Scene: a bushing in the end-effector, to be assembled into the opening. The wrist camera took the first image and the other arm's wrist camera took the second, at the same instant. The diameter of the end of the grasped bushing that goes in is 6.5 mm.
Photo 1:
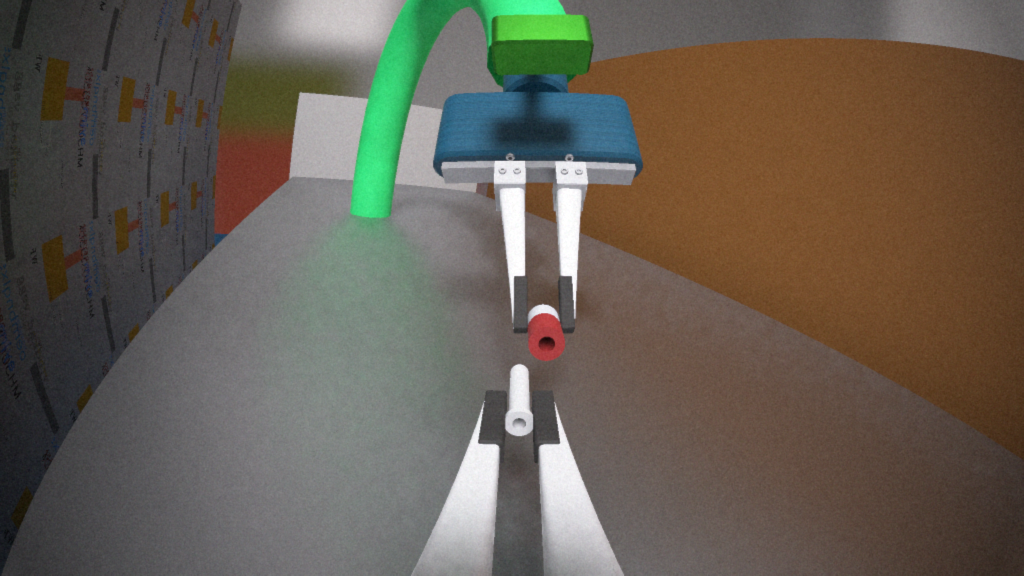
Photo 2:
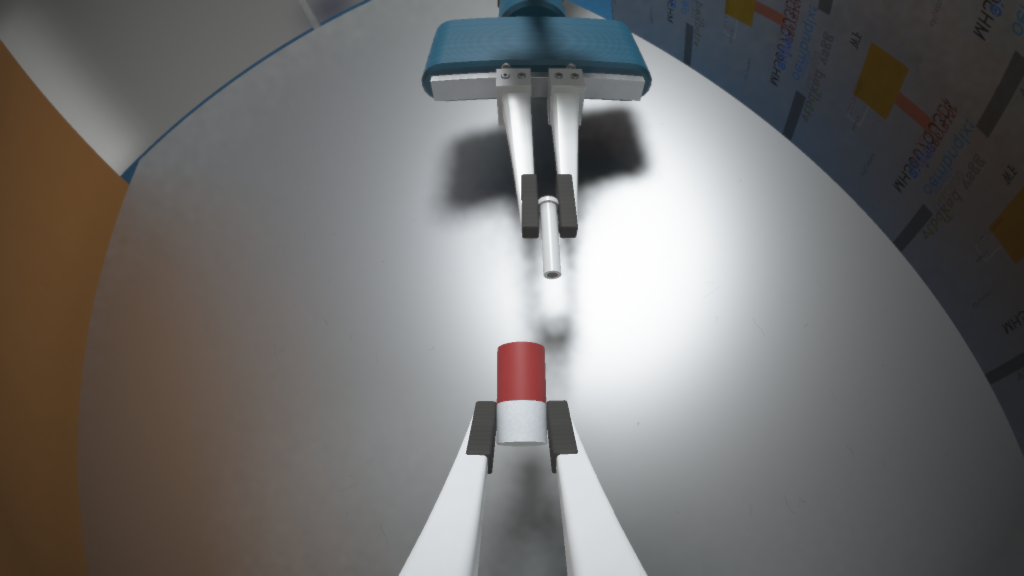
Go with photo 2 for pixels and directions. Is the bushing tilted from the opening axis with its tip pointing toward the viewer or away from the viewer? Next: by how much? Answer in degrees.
0°

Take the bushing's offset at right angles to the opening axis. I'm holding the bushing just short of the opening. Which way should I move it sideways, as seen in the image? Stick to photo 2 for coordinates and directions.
Left.
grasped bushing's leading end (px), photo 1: (519, 372)
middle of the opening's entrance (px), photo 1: (546, 344)
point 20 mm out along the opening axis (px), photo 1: (550, 364)
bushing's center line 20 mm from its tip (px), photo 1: (519, 400)
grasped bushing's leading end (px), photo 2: (552, 275)
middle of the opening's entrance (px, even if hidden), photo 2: (521, 349)
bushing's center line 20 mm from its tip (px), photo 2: (549, 229)
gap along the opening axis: 27.5 mm
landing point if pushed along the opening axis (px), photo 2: (556, 348)
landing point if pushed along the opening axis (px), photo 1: (519, 343)
